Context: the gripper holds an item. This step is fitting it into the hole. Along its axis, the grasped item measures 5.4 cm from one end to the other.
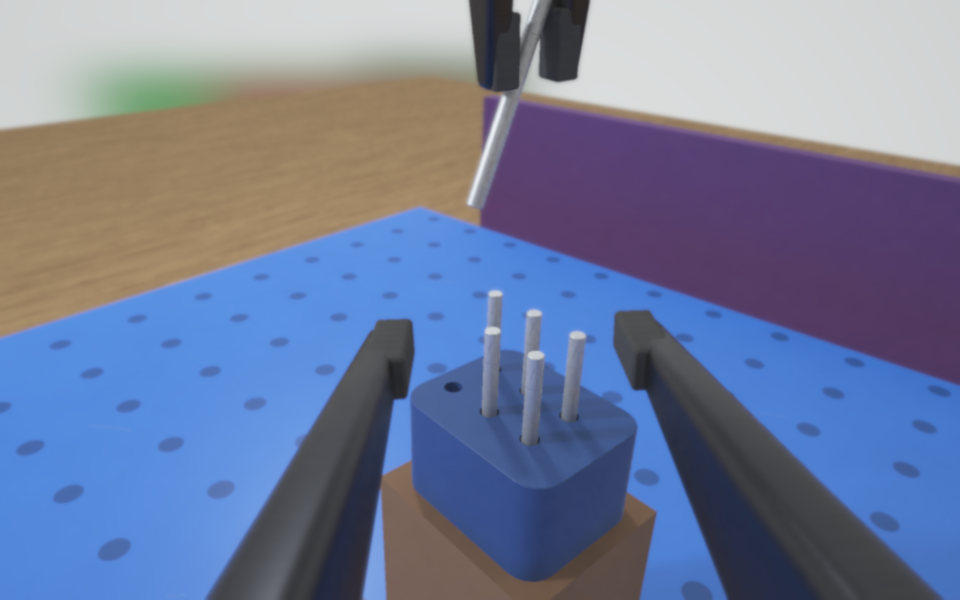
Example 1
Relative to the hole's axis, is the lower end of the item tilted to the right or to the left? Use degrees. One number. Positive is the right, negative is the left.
-17
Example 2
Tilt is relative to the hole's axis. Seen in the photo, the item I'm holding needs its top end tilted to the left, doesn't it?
Yes
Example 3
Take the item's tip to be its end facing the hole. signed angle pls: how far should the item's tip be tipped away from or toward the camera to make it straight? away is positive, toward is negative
+12°
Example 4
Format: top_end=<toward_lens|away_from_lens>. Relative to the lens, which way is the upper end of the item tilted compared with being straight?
top_end=away_from_lens
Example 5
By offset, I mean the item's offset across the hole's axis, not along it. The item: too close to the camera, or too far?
Too close
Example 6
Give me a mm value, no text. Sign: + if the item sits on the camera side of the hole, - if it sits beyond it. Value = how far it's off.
9
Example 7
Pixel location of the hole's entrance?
(453, 387)
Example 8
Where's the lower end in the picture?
(474, 206)
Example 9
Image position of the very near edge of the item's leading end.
(475, 207)
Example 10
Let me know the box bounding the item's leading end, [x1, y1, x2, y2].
[466, 203, 482, 209]
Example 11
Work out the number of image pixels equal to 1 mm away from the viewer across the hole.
1.8
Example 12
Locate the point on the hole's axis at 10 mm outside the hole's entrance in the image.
(453, 359)
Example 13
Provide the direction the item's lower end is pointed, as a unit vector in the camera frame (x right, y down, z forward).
[-0.32, 0.92, 0.23]
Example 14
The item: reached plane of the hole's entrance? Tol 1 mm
no
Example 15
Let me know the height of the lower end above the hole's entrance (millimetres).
62 mm
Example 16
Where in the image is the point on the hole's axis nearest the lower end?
(455, 195)
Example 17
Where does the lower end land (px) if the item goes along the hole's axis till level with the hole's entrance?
(469, 403)
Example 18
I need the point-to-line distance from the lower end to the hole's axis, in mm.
10 mm
